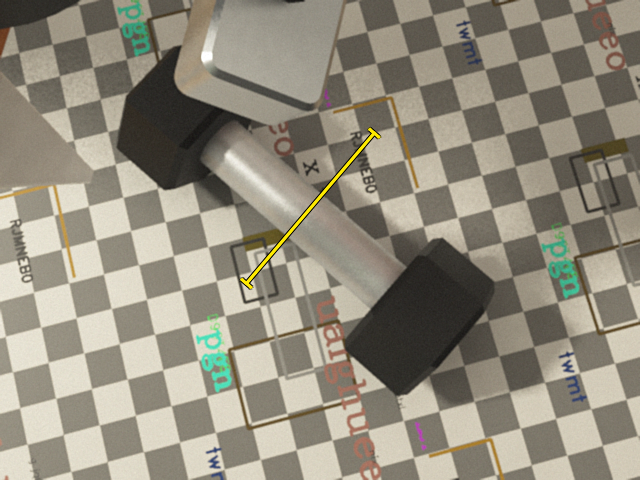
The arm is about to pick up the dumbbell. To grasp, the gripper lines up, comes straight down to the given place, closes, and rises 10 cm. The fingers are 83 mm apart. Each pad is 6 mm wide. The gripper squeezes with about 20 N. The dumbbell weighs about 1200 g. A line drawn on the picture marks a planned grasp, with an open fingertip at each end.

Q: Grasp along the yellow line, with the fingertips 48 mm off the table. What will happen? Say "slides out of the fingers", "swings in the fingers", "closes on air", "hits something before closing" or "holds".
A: closes on air
